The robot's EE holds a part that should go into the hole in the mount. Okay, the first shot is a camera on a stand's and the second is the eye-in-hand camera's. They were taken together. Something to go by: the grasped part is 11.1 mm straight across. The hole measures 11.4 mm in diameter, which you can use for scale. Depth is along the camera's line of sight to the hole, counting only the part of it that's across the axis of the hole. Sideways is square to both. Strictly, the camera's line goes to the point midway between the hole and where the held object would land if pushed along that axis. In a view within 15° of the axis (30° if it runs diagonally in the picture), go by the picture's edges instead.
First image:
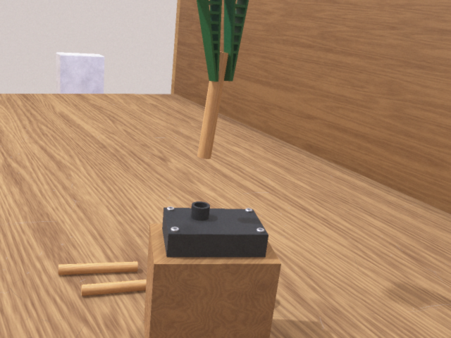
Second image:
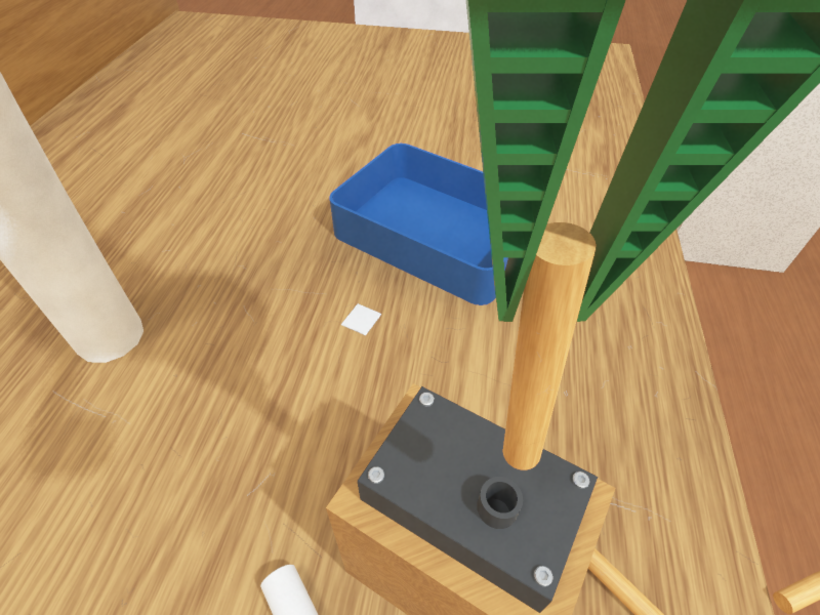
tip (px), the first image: (204, 157)
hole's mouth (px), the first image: (200, 204)
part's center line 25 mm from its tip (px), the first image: (209, 127)
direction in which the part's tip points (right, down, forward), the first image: [-0.17, 0.96, 0.24]
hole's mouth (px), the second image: (501, 497)
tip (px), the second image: (521, 452)
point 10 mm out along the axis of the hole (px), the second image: (505, 486)
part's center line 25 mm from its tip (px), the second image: (529, 410)
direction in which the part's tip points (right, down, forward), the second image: [0.09, 0.65, 0.76]
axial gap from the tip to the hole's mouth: 41.2 mm
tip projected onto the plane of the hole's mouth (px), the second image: (501, 502)
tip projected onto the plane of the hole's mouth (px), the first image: (199, 204)
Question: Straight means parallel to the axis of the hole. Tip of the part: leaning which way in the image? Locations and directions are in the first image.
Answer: Left
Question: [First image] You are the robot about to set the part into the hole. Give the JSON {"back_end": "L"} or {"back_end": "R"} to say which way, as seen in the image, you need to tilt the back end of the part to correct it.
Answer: {"back_end": "L"}
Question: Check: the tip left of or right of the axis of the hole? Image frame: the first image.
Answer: left
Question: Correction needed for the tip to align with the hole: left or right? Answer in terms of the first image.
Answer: right
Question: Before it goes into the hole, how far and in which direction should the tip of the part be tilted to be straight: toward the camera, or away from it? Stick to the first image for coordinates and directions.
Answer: 4° away from the camera
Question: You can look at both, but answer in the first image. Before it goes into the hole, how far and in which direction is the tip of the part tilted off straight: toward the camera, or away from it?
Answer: 4° toward the camera
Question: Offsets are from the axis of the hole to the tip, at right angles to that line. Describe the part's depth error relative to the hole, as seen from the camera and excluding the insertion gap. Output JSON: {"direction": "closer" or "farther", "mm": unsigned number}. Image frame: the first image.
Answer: {"direction": "farther", "mm": 1.7}
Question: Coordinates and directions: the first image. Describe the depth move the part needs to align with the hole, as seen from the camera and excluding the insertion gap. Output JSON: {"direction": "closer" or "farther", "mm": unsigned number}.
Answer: {"direction": "closer", "mm": 1.7}
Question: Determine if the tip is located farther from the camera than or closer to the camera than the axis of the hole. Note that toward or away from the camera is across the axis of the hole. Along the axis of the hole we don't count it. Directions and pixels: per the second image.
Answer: closer
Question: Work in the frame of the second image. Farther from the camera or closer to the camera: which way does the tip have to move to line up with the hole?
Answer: farther
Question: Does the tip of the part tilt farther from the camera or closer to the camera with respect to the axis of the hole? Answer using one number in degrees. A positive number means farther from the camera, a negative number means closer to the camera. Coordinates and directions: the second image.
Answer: 3
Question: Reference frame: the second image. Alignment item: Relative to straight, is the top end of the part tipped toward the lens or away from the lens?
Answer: The top end is tipped 3° toward the lens.
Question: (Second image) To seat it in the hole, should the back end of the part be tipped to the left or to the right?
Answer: right
